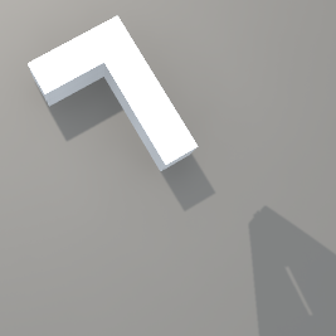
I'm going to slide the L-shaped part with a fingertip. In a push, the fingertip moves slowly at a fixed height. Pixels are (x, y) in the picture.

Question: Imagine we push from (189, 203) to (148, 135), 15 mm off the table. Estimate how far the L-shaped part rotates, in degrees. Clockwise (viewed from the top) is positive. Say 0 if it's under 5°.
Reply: 0
